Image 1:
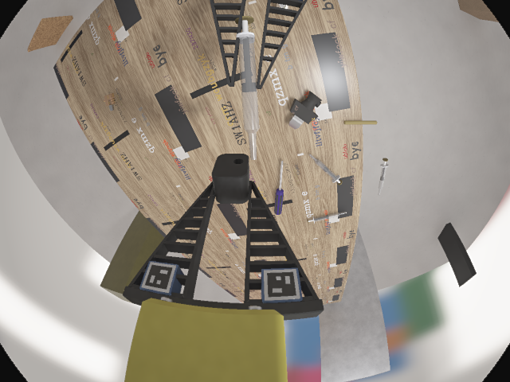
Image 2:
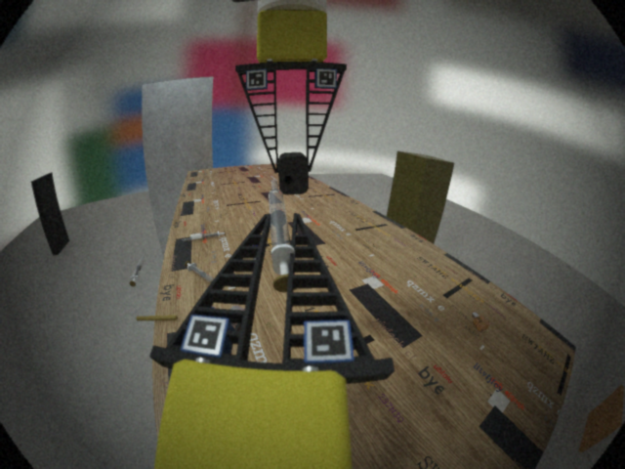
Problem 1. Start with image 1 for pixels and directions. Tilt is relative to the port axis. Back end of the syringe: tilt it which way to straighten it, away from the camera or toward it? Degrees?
Toward the camera, 13°
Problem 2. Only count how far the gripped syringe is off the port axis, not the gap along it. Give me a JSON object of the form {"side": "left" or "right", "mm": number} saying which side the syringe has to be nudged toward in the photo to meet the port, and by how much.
{"side": "left", "mm": 11.1}
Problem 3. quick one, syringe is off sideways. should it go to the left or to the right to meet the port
to the left
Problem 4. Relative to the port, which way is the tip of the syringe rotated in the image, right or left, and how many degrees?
Right, 3 degrees
